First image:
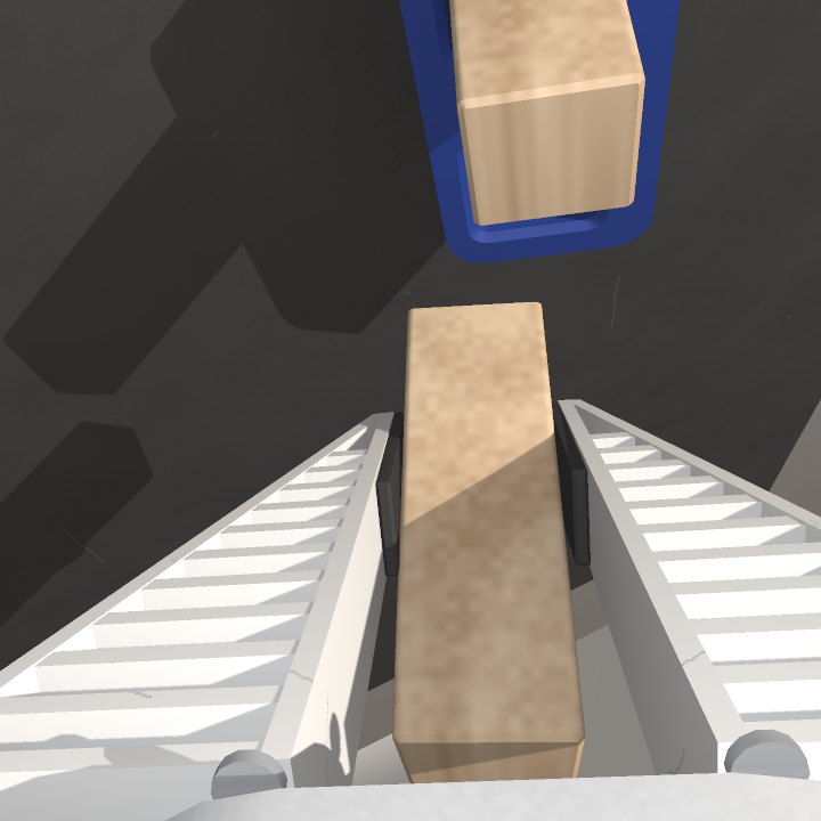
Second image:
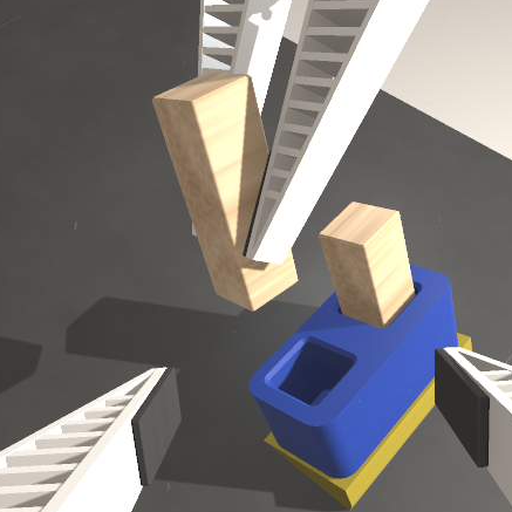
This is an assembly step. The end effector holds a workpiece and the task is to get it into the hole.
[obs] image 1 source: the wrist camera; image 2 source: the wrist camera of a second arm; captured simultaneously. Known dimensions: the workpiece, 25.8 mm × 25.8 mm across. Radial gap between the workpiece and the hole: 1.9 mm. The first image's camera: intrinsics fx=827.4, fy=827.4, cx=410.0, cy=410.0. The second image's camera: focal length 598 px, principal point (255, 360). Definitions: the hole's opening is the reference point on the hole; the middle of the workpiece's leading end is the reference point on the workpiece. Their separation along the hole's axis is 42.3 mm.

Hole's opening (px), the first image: (535, 188)
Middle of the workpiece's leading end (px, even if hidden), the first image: (476, 346)
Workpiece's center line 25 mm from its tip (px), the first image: (479, 446)
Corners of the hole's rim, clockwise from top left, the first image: (463, 148), (603, 128), (599, 223), (477, 239)
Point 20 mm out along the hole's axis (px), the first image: (544, 255)
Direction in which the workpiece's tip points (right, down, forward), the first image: [0.03, -0.79, 0.61]
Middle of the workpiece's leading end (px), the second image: (256, 288)
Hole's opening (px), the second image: (309, 369)
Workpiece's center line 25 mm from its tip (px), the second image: (242, 235)
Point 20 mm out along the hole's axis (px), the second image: (297, 339)
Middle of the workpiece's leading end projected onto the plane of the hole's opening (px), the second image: (286, 356)
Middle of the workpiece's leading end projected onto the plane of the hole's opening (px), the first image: (465, 194)
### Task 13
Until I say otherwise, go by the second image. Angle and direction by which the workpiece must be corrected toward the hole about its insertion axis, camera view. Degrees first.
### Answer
4° counterclockwise
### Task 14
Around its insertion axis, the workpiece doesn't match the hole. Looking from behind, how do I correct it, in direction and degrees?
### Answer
Counter-clockwise by 4°
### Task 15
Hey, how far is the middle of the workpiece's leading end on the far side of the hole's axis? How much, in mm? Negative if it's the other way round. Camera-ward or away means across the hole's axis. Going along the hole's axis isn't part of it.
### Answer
14.1
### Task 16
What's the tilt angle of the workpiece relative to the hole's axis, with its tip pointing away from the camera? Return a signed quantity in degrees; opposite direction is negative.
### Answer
-6
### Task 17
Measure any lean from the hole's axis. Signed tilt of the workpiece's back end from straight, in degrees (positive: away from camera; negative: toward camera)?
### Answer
+6°
